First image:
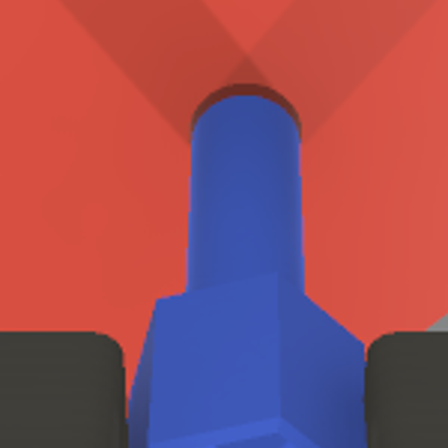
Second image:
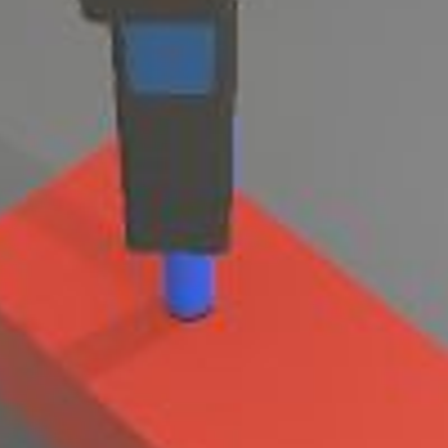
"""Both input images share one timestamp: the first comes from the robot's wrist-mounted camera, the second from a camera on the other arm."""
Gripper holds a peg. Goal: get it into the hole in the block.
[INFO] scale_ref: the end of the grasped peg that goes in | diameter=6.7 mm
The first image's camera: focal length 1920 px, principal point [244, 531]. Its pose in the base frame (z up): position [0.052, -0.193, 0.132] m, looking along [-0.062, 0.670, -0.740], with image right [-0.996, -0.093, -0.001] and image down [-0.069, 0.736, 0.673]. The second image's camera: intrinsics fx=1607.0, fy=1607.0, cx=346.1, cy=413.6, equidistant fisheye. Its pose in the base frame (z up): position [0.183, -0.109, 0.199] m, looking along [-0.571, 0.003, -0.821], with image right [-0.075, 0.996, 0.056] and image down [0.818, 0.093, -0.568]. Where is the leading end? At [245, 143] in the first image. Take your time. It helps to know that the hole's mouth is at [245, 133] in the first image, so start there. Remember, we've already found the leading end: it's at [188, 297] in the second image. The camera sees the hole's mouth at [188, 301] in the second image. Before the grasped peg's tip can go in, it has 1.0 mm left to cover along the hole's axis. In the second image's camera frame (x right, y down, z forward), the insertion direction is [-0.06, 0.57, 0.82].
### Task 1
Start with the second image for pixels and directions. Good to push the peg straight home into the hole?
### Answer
Yes. It's lined up and straight, so slide it straight in.
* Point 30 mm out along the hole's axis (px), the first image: [245, 439]
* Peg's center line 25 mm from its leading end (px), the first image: [245, 392]
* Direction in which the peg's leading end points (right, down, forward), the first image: [0.00, -0.67, 0.74]
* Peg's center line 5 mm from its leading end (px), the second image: [188, 273]
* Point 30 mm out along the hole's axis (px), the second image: [183, 149]
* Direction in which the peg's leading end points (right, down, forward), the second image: [-0.06, 0.57, 0.82]
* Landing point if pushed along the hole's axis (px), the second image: [189, 301]
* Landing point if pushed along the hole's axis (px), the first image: [245, 134]
